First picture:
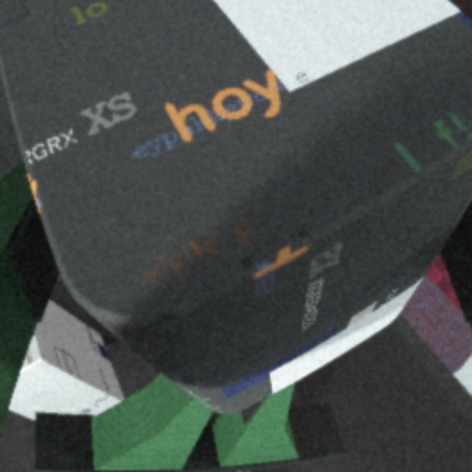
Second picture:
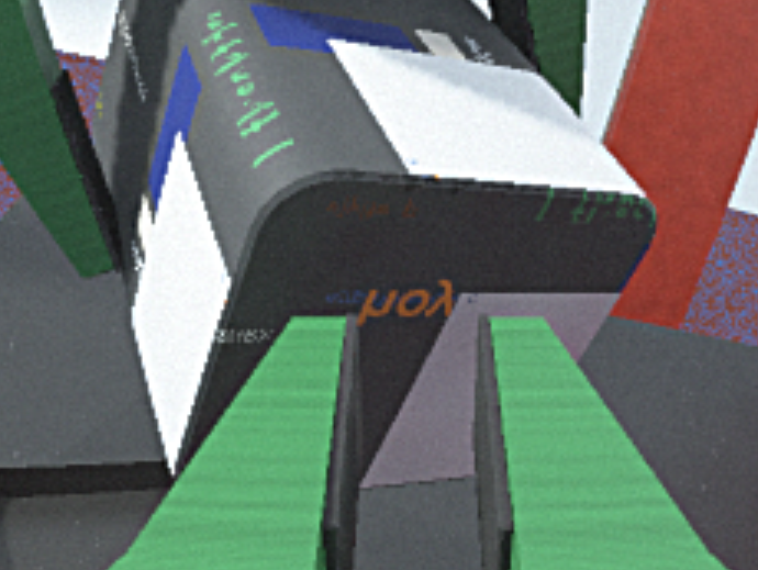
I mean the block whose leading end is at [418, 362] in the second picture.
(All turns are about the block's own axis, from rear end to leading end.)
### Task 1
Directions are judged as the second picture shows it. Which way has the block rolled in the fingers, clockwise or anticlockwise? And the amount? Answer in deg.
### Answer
Clockwise, 29 deg
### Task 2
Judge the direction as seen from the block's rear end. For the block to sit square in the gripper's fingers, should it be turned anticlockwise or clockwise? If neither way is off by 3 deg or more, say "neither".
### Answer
Clockwise
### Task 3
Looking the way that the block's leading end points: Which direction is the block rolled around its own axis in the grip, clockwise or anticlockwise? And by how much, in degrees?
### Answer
Anticlockwise, 29 deg
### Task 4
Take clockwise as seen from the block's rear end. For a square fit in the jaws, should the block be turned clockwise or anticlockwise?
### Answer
Clockwise
